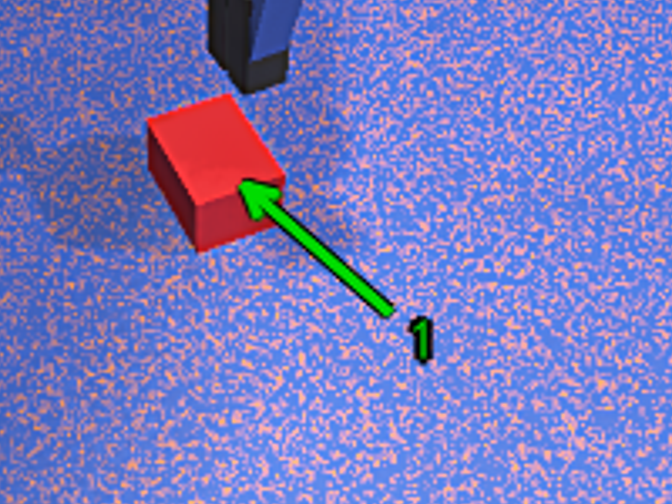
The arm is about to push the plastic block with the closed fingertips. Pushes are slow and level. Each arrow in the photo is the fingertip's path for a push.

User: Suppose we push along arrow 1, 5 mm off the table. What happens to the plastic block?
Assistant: It slides, and turns counterclockwise by about 25° (seen from above).
